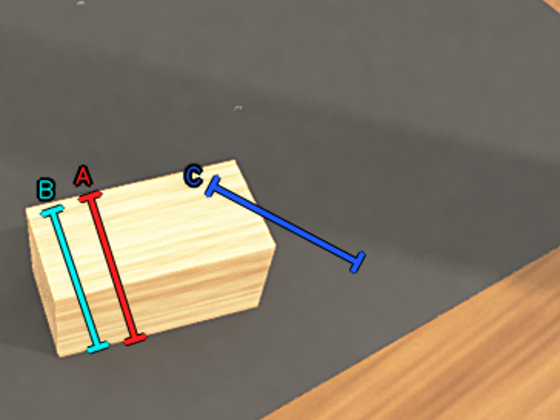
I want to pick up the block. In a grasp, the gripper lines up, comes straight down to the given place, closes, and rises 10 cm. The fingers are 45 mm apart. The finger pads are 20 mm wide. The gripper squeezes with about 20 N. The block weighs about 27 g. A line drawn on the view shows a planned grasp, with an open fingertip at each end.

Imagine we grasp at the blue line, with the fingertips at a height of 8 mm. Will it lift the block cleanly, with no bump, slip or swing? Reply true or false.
false
